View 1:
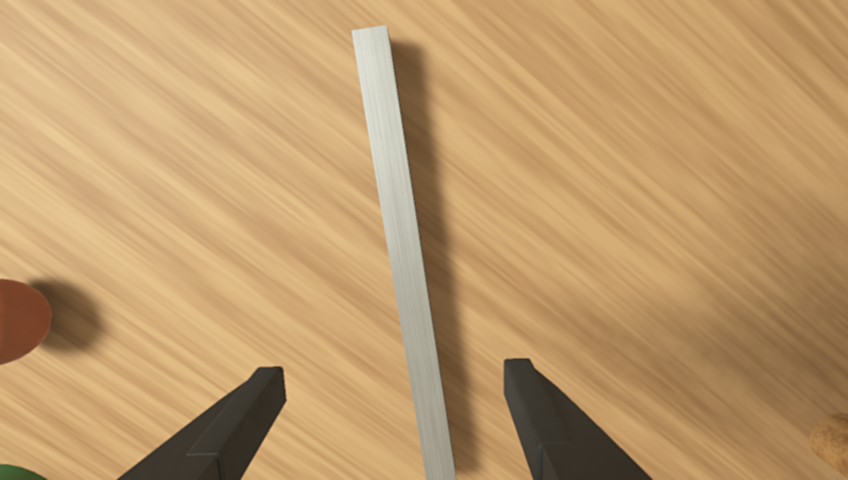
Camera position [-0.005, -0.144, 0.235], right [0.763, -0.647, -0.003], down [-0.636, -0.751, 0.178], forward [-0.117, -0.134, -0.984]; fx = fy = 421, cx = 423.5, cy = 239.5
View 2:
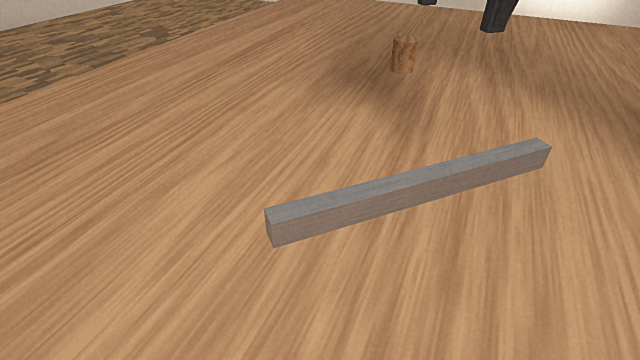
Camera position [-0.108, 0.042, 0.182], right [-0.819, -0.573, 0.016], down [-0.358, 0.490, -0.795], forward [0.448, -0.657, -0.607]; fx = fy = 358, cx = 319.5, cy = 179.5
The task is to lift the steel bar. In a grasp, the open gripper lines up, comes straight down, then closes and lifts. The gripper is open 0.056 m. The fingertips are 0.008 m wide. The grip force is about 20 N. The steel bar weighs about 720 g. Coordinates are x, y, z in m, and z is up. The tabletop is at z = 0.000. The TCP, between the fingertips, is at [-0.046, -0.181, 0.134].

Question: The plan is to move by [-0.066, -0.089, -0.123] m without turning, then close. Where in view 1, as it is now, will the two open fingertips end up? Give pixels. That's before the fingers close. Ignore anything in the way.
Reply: [376, 449] and [471, 446]

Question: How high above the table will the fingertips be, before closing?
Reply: 0.011 m

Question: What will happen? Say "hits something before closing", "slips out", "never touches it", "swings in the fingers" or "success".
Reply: swings in the fingers

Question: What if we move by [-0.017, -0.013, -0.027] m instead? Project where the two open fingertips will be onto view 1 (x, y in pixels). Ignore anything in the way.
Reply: [301, 399] and [471, 394]

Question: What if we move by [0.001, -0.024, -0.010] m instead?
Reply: [358, 422] and [552, 415]
